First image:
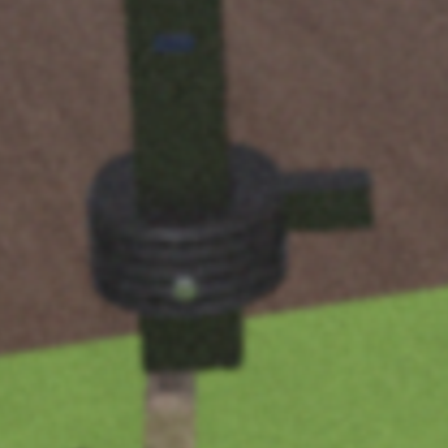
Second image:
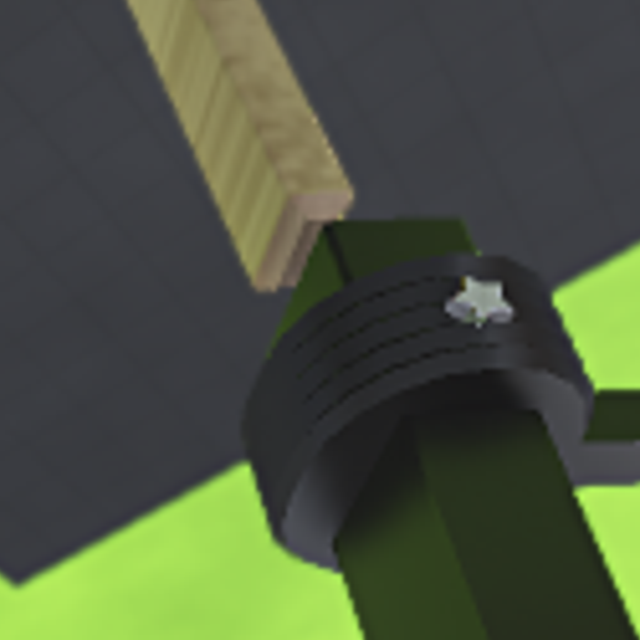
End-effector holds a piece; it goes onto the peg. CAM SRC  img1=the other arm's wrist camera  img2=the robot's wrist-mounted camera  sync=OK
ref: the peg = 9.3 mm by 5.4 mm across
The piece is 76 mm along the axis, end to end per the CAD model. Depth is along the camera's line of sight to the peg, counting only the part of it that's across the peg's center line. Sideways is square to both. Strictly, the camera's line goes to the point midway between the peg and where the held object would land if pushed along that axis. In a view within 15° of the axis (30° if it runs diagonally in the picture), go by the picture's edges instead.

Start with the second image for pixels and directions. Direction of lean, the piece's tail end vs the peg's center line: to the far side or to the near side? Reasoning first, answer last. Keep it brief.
Leading end at (358, 292)
30 mm back along its center line: (481, 614)
If it were straight, that would be at (513, 613)
The difference has a component of 9.8 px to the near side
At about 6.7 px/mm, that's 9.8 / 6.7 = 1.5 mm
Its tail end leans asin(1.5 / 30) = 3° that way, so its leading end points to the far side
Final answer: Near side
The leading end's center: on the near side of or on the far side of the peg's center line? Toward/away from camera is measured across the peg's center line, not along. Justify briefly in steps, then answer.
The second image: leading end at (358, 292), peg at (307, 253)
The first image: leading end at (194, 339), peg at (171, 378)
Let g be the gap along the axis, d the offset away from the second image's camera, and s the offset to the right in the second image
s ≈ 2.0 mm
In the second image it looks 4.4 mm out along the axis: 0.77 g + 0.64 d - 0.01 s = 4.4
In the first image it looks 4.0 mm out along the axis: 0.87 g - 0.41 d + 0.28 s = 4.0
Solving: g = 4.6 mm, d = 1.4 mm
Final answer: Far side
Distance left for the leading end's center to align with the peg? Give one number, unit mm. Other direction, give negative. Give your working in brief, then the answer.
Leading end at (358, 292), peg at (307, 253)
Gap along the axis ≈ 4.6 mm
Pushed straight on, it lands at (337, 250)
Its miss has a component of 28.1 px right
Scale that way ≈ 14.28 px/mm
Offset = 28.1 / 14.28 = 2.0 mm
Final answer: 2.0
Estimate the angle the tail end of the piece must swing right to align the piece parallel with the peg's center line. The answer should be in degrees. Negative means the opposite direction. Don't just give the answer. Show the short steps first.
Leading end at (358, 292)
30 mm back along its center line: (481, 614)
If it were straight, that would be at (513, 613)
The difference has a component of 29.1 px left
At about 16.58 px/mm, that's 29.1 / 16.58 = 1.8 mm
Its tail end leans asin(1.8 / 30) = 3° that way, so its leading end points right
Final answer: 3
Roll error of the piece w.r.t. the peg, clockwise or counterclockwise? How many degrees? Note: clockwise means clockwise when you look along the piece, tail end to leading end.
0°
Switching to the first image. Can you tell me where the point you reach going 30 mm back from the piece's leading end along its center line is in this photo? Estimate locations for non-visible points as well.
(179, 77)
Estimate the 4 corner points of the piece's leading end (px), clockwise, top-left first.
(146, 309), (245, 304), (244, 371), (140, 376)
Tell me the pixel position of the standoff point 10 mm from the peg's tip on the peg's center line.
(173, 293)
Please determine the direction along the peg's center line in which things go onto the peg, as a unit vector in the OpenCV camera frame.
[-0.05, 0.95, 0.31]
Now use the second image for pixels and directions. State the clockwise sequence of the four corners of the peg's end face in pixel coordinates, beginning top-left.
(301, 216), (348, 212), (314, 288), (269, 292)
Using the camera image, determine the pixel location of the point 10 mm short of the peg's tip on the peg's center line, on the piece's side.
(352, 347)
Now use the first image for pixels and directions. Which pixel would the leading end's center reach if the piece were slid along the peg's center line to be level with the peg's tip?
(193, 378)
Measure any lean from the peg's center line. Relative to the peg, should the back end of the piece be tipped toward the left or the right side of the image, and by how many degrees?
Toward the right side, 4 degrees
